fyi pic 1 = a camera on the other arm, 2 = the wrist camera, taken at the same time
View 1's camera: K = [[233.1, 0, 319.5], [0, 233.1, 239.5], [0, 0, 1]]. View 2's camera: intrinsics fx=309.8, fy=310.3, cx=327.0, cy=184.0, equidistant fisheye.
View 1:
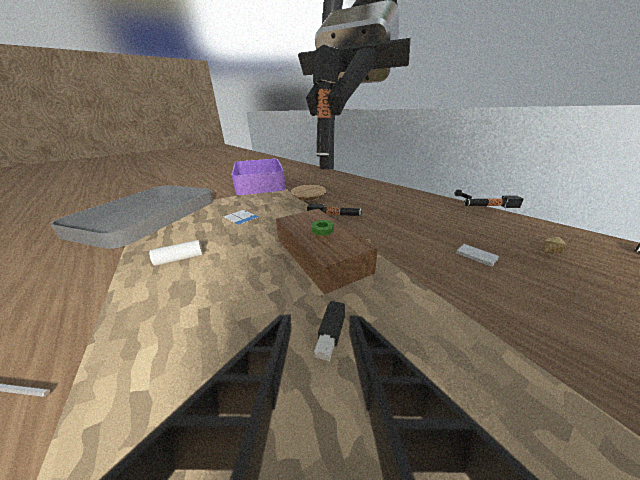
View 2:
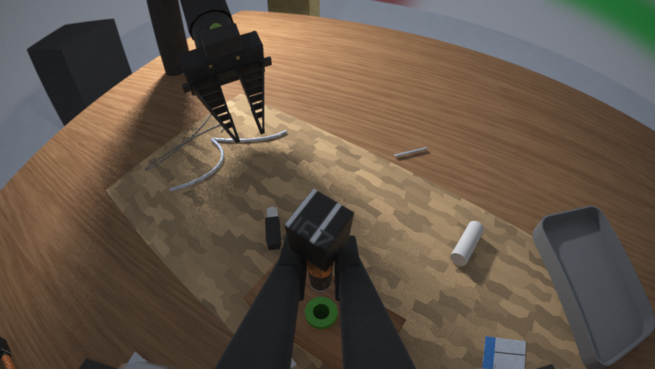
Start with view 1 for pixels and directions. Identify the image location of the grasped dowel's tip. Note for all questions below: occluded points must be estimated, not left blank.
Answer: (322, 156)
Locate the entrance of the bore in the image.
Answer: (322, 224)
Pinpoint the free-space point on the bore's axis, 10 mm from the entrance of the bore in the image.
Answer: (322, 216)
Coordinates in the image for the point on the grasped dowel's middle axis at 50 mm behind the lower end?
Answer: (324, 102)
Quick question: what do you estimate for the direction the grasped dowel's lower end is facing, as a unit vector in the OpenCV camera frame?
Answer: [-0.04, 0.94, 0.34]
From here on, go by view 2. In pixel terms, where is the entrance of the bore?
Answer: (321, 311)
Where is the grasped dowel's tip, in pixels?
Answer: (320, 281)
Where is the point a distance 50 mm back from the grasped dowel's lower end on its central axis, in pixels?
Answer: (320, 256)
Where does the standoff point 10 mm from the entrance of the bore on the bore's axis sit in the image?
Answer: (321, 307)
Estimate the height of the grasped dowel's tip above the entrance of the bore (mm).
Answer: 76.3 mm
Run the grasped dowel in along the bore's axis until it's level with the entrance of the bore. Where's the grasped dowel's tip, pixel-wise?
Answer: (322, 317)
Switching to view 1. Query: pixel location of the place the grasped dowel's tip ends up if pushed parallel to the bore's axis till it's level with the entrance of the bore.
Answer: (323, 222)
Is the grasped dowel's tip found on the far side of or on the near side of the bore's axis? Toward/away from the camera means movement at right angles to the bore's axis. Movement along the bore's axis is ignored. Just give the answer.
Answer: far side
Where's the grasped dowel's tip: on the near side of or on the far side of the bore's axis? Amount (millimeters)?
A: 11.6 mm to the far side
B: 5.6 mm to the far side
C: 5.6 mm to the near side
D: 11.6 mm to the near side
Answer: B
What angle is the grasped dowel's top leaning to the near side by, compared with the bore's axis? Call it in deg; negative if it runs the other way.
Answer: -10
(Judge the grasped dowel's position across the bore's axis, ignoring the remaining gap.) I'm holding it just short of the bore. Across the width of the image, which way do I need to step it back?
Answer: To the left.
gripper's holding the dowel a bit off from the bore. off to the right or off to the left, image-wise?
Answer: to the right
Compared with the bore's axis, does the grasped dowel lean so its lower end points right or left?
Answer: left
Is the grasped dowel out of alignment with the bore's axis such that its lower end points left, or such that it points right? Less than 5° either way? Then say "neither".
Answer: neither
